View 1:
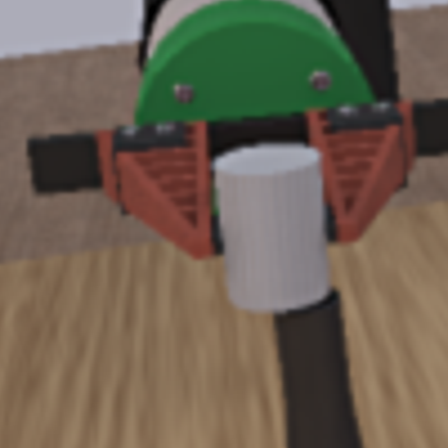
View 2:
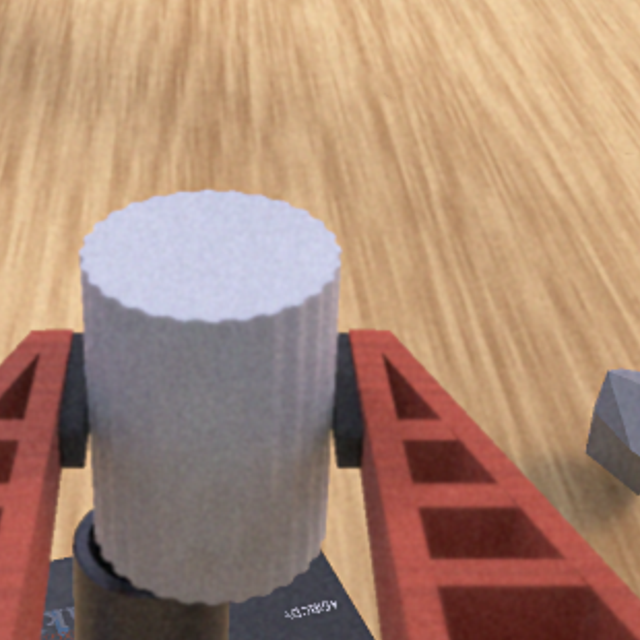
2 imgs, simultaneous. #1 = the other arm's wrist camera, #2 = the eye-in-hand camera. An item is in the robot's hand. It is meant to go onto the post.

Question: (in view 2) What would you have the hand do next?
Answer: Move the item 5.2 mm left. Then slide it straight on.
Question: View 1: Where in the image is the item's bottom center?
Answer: (279, 291)
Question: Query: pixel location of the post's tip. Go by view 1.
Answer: (305, 297)
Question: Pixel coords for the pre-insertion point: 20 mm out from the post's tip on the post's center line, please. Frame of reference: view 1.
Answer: (294, 206)
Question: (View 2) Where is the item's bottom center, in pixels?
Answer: (210, 520)
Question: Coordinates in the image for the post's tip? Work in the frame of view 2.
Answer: (153, 539)
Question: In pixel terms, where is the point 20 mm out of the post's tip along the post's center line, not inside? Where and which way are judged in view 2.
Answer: (155, 358)
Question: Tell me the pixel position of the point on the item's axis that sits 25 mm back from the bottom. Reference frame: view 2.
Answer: (210, 287)
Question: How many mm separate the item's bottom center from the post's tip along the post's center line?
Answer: 2.2 mm
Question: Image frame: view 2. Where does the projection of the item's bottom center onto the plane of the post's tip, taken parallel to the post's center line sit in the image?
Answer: (209, 539)
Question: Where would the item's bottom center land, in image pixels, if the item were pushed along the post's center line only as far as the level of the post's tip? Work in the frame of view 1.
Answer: (280, 301)
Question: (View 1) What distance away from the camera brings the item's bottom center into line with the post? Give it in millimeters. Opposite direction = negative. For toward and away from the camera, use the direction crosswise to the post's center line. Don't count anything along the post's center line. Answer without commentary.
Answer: 0.3
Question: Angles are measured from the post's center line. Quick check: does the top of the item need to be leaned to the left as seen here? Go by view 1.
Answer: Yes.
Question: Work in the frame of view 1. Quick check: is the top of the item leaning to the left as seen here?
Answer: No.
